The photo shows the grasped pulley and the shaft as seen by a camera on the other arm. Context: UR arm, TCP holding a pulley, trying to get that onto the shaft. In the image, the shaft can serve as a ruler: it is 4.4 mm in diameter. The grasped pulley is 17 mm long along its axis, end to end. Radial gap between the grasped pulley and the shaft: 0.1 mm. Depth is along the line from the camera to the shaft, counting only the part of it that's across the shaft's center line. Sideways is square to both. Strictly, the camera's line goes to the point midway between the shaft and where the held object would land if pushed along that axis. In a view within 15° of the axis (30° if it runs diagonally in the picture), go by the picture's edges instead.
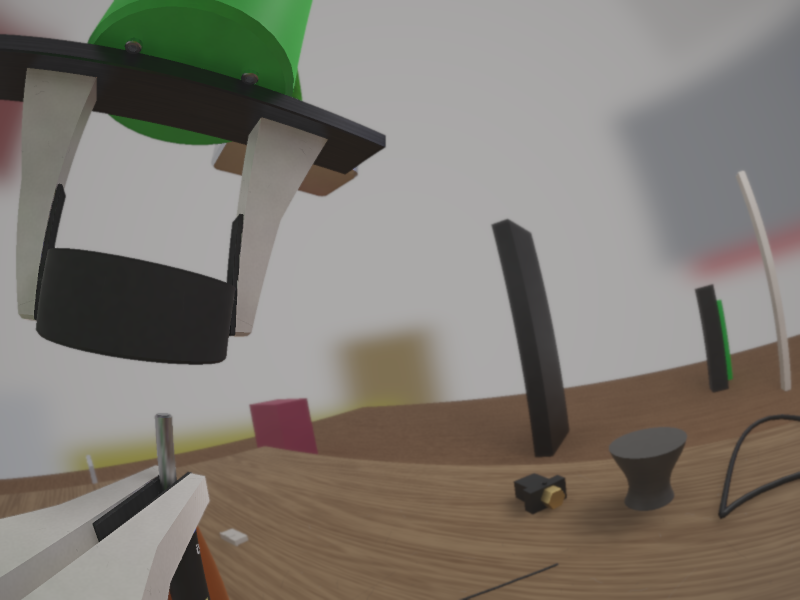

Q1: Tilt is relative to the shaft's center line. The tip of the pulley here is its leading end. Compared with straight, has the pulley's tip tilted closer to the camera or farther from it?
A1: Farther from the camera.
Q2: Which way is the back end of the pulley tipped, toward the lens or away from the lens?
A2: Toward the lens
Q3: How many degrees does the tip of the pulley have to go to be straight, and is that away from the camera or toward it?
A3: 5°, toward the camera
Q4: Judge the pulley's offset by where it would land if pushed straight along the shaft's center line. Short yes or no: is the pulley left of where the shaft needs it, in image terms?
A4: Yes
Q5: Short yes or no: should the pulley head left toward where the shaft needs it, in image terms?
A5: No
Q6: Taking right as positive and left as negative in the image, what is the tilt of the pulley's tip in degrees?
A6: -4°
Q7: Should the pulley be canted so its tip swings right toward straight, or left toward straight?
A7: Right
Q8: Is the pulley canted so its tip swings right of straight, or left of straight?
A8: Left
